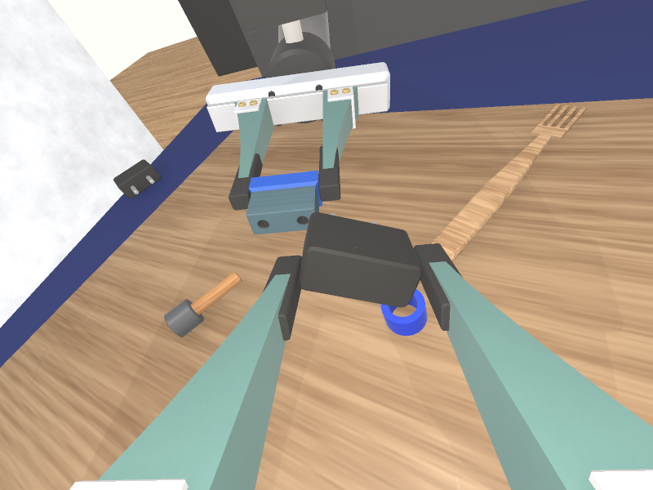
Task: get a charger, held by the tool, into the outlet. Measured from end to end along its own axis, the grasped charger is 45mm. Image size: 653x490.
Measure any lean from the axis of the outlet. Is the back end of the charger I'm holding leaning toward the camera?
Yes.

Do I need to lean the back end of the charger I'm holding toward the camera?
No.

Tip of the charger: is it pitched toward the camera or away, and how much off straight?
Away, 15°

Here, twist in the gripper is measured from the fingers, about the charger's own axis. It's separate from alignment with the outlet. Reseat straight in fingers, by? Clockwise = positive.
-19°

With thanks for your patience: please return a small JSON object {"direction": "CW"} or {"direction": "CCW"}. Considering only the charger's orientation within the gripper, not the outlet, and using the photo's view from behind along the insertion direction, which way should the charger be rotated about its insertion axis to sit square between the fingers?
{"direction": "CCW"}

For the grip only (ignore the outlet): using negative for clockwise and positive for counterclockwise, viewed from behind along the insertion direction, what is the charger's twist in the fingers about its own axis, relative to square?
-19°

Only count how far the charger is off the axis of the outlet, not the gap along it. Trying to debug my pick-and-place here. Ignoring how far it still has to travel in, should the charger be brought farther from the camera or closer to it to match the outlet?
Farther

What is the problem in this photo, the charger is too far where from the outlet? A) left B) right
B

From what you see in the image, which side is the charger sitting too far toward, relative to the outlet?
The right

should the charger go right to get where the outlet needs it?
no

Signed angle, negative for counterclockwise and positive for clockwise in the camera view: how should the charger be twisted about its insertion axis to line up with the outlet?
-20°

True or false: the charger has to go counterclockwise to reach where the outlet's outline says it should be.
True.
